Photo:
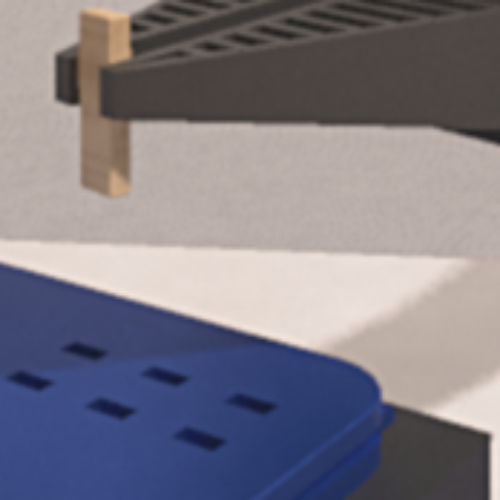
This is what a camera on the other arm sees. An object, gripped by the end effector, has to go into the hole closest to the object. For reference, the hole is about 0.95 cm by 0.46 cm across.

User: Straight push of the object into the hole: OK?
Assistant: Not yet. Twist the object 13° anticlockwise, as seen from its upper end. Then slide it straight in.
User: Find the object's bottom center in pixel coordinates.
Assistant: [105, 190]
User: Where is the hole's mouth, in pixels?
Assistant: [110, 408]
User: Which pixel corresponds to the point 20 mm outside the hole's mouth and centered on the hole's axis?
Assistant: [108, 305]
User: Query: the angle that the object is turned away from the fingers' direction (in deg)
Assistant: 90°
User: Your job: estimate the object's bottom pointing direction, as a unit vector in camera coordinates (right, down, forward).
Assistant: [-0.02, 0.99, 0.15]
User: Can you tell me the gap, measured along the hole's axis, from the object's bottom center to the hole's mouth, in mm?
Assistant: 41.6 mm
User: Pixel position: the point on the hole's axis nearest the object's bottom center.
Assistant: [105, 190]
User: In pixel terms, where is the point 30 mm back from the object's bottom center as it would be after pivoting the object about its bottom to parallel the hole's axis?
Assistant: [101, 26]
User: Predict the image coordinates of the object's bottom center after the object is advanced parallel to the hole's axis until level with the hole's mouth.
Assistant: [111, 408]
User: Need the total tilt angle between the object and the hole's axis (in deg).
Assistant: 1°
